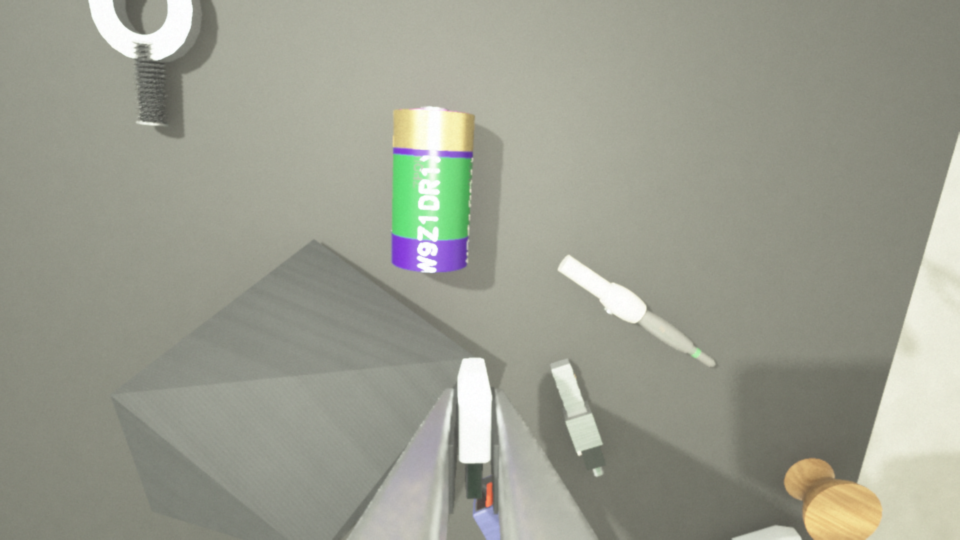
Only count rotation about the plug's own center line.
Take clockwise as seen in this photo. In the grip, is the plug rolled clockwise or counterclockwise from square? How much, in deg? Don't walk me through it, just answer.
Counterclockwise, 3 degrees
